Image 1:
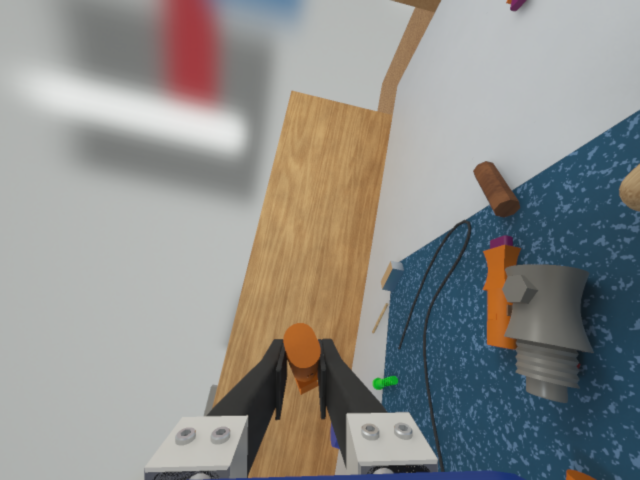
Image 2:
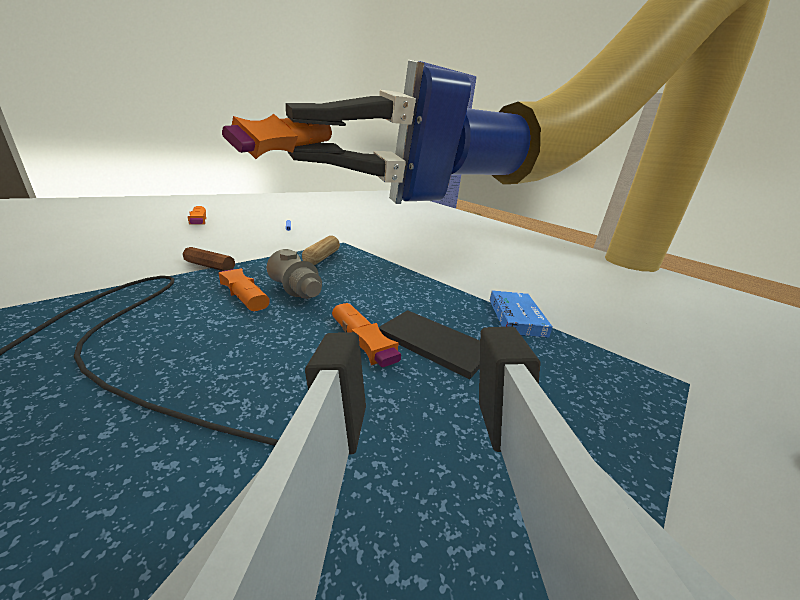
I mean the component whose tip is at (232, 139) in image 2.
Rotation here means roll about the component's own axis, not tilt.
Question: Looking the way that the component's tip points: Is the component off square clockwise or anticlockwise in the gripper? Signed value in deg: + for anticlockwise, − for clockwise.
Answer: 24
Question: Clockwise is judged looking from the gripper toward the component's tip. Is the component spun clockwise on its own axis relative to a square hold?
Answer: No
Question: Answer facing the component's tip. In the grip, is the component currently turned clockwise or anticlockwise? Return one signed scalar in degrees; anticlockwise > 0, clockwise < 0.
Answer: -24
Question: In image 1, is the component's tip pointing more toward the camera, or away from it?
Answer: Away
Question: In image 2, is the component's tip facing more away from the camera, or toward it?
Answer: Toward
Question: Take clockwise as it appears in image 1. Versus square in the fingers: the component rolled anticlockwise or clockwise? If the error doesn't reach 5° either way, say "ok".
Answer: Anticlockwise
